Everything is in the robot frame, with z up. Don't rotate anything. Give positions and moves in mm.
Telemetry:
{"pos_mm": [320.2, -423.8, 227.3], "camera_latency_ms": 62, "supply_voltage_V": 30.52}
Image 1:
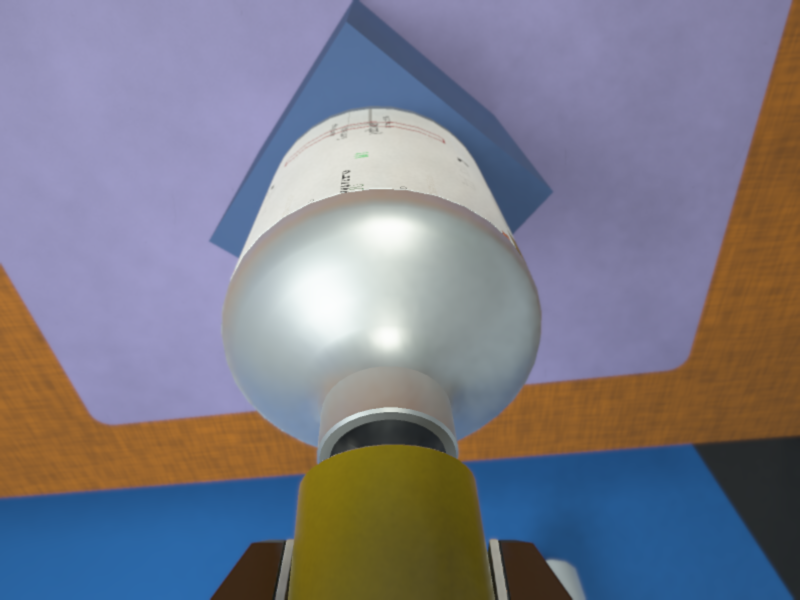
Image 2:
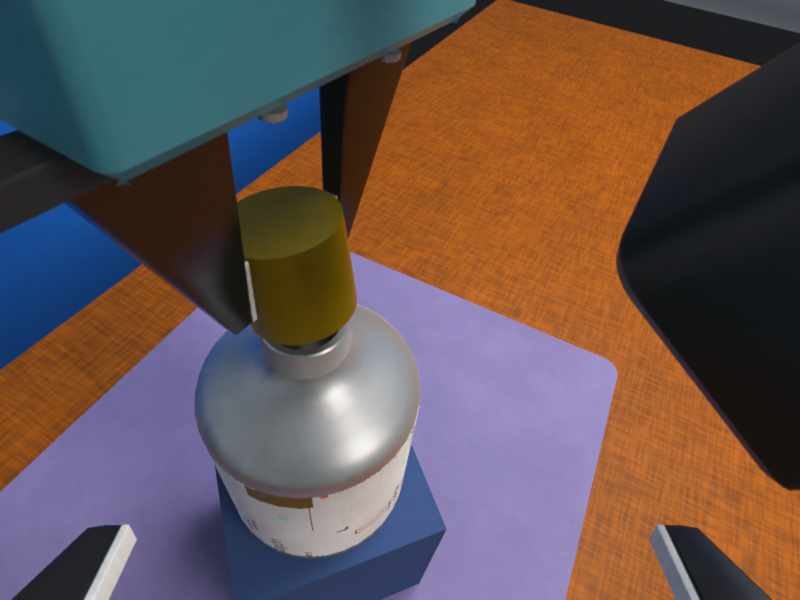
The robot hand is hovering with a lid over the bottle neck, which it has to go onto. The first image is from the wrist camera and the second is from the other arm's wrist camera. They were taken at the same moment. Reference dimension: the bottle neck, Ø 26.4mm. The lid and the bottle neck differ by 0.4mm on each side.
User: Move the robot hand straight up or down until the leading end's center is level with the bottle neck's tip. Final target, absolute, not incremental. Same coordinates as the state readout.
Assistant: [320.2, -423.8, 220.9]
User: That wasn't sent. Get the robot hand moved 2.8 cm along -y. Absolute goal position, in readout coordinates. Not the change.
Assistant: [320.2, -451.8, 227.3]
